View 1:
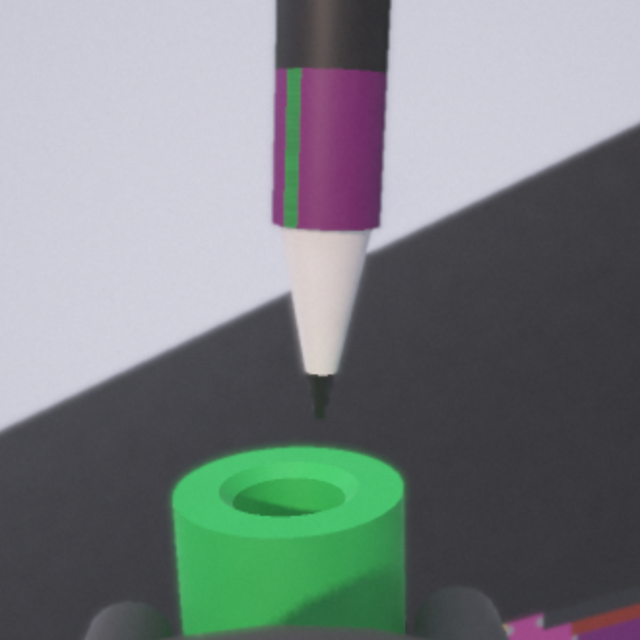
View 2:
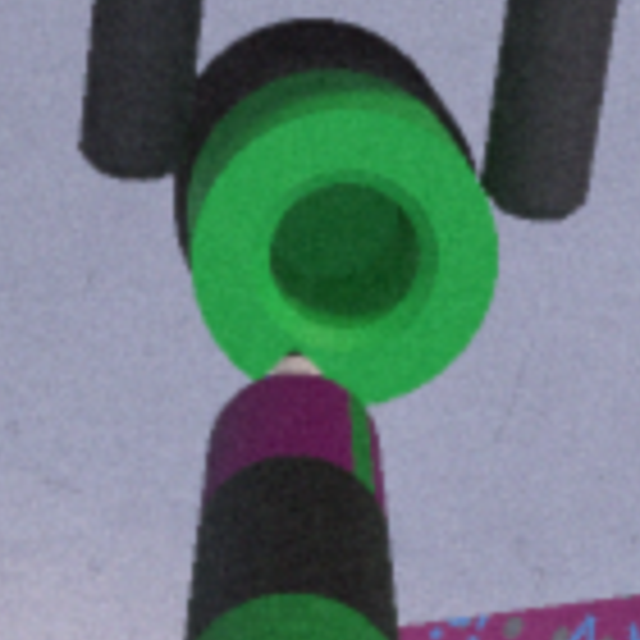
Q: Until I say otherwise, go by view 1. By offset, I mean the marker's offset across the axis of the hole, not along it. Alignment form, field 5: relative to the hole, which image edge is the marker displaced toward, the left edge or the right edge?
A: Right edge

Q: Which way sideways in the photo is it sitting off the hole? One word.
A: right

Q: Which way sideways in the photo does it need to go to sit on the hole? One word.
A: left

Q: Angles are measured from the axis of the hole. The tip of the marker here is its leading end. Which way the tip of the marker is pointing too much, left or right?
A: It points too much to the left.

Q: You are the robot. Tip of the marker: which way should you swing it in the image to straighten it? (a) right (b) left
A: a

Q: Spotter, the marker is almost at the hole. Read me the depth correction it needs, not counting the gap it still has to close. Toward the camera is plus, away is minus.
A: +8.1 mm
